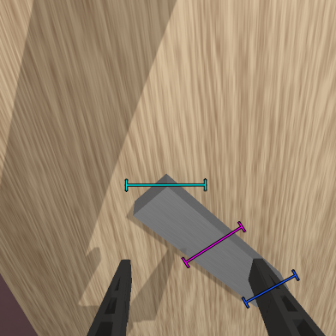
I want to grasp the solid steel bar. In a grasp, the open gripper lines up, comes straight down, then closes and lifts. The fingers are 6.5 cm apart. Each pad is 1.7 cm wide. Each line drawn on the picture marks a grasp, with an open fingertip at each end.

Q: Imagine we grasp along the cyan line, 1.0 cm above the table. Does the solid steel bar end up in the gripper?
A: No.
